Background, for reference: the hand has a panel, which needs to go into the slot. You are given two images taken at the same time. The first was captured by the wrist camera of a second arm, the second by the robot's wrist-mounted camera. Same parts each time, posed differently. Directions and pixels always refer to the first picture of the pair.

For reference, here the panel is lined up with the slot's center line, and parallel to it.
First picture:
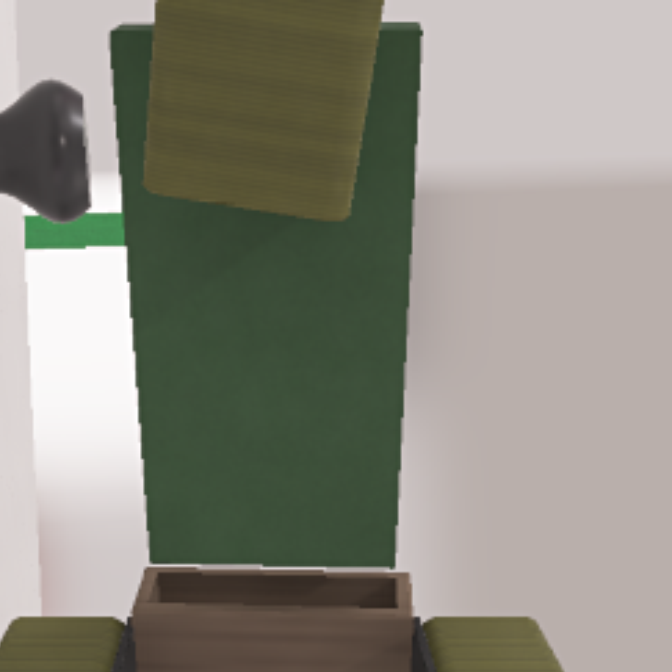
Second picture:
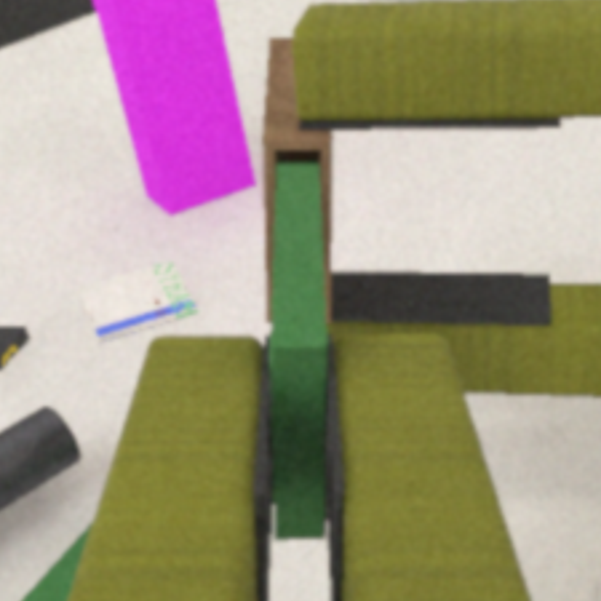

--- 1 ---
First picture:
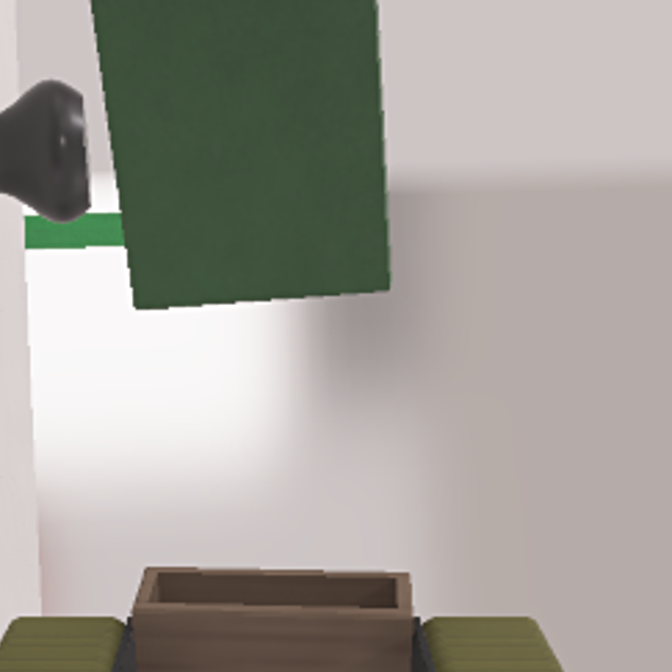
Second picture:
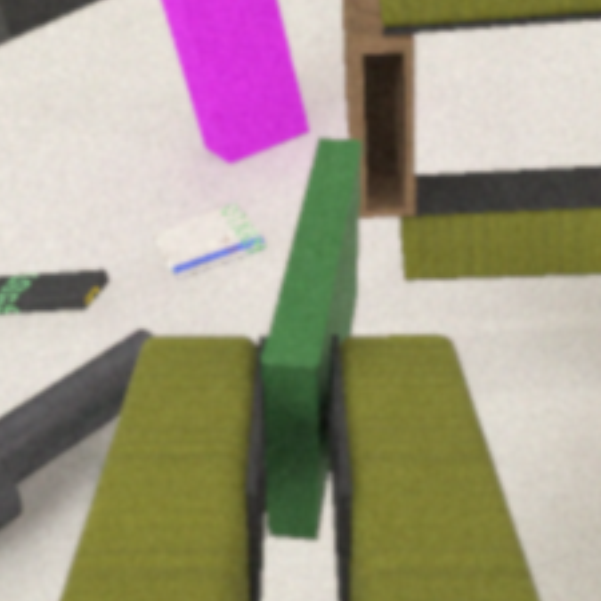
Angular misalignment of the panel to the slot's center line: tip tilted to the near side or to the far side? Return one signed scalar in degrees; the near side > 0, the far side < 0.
8
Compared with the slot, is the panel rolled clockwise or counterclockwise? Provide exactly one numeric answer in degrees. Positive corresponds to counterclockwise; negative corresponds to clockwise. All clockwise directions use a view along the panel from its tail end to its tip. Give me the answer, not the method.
-3
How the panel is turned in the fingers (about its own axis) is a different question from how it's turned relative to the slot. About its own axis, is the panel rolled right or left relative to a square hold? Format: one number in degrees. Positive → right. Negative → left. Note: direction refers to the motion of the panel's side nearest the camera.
0
